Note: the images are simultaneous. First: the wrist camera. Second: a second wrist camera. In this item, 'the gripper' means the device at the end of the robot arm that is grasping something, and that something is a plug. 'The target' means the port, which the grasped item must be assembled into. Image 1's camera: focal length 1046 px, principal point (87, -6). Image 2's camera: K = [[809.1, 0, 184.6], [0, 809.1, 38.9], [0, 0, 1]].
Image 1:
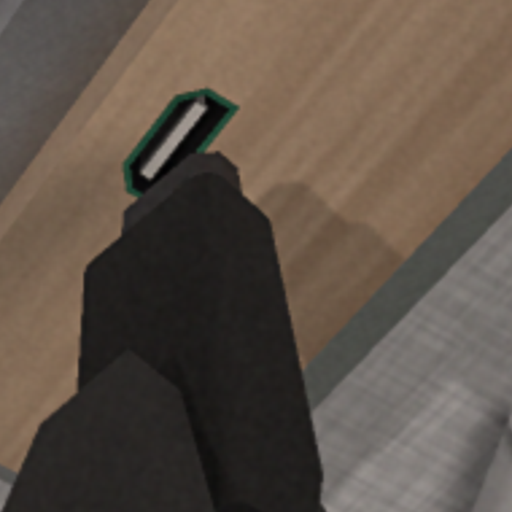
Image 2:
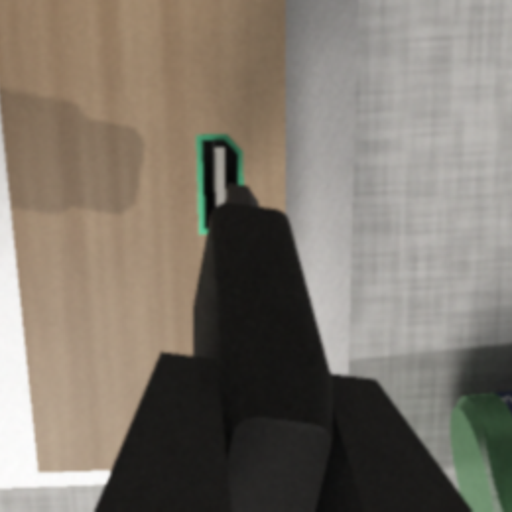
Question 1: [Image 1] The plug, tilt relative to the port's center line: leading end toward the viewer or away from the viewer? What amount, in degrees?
toward, 1°
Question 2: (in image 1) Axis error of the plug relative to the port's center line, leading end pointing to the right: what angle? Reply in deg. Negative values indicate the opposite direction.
0
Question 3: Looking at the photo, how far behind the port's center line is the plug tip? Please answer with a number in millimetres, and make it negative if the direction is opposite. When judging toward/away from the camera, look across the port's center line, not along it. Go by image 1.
-1.5
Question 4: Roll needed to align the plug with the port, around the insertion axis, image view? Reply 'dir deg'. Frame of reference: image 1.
ccw 11
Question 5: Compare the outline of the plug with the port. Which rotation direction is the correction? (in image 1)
Counterclockwise
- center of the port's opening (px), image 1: (173, 145)
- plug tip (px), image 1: (172, 194)
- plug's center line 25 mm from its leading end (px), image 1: (184, 369)
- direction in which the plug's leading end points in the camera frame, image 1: [0.04, -0.39, 0.92]
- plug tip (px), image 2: (235, 231)
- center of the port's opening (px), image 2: (220, 184)
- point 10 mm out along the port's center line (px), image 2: (224, 217)
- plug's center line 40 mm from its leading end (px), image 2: (265, 456)
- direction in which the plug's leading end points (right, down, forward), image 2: [0.00, -0.26, 0.96]
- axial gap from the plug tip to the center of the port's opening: 12.4 mm
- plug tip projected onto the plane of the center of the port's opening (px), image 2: (229, 190)
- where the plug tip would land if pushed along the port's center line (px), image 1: (168, 133)
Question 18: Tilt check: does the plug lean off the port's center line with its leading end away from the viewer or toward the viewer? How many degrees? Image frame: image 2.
away, 1°
